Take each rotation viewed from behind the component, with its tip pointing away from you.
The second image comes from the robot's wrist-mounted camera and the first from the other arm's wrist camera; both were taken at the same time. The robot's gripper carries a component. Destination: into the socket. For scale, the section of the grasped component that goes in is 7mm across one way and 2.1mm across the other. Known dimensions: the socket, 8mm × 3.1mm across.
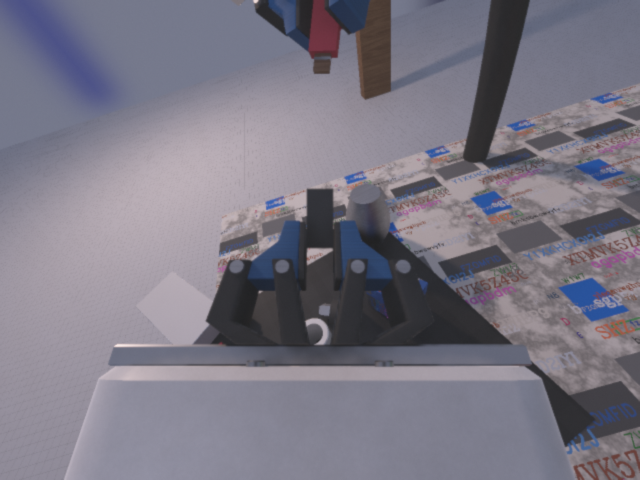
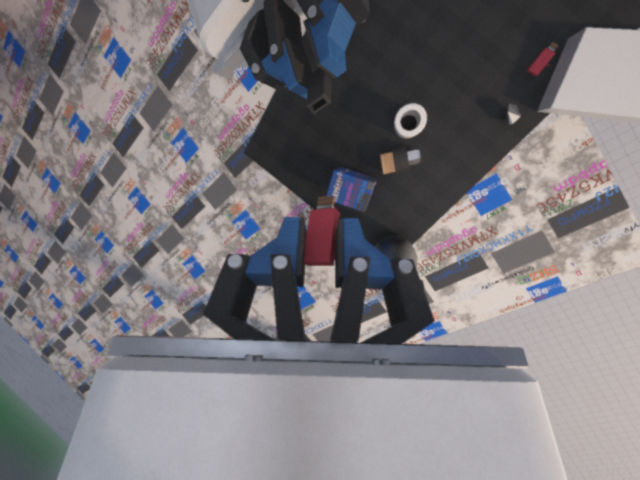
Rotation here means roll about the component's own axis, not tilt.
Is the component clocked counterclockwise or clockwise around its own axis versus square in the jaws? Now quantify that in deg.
Counterclockwise, 25 degrees
